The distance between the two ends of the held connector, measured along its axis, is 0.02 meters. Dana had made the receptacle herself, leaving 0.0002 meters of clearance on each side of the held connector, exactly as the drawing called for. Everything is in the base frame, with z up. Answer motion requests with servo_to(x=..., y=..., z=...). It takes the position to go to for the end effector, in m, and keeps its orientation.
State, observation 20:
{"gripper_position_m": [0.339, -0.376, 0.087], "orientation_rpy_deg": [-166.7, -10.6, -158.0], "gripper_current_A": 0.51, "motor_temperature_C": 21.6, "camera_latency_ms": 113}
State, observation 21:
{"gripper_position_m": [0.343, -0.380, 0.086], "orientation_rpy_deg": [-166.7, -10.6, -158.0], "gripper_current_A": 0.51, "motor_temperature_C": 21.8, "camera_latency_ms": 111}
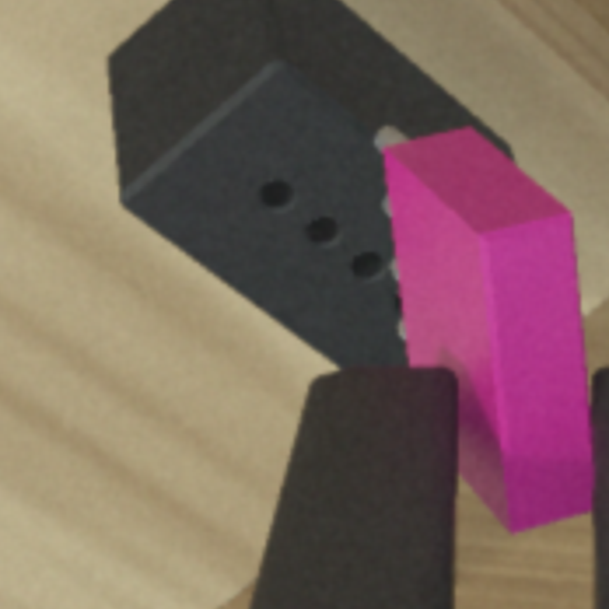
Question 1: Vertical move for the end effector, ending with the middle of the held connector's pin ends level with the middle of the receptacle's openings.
servo_to(x=0.343, y=-0.380, z=0.082)
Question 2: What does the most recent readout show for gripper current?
0.51 A
